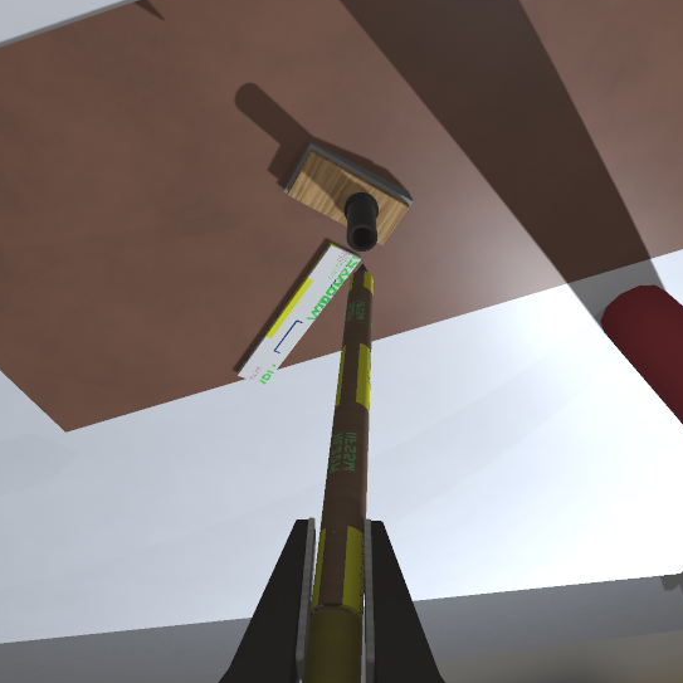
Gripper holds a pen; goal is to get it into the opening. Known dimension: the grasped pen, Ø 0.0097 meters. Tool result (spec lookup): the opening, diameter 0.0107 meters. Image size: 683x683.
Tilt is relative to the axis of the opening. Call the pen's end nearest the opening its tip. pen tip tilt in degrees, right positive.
3

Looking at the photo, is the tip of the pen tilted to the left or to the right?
To the right.

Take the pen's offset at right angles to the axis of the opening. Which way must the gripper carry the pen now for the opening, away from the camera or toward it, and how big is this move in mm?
Away from the camera, 2.1 mm.

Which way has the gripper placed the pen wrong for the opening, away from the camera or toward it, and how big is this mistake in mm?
Toward the camera, 2.1 mm.

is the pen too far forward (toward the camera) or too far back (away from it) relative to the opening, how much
too far forward, 2.1 mm
